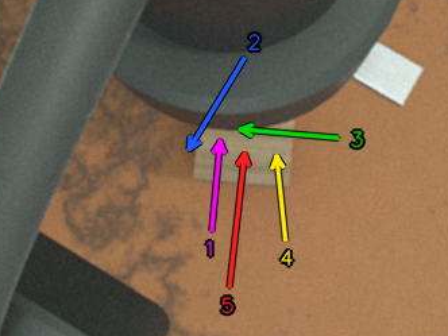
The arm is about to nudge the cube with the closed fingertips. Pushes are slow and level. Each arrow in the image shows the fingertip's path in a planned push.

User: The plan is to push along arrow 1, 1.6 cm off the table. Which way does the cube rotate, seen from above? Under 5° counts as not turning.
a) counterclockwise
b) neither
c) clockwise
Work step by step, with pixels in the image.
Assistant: The push goes from (211, 230) to (220, 141).
In the image, it goes mostly up.
The center of mass is at (246, 140).
The push's line passes left of the center of mass.
Pushing up, left of the center of mass, turns it clockwise.
Answer: c
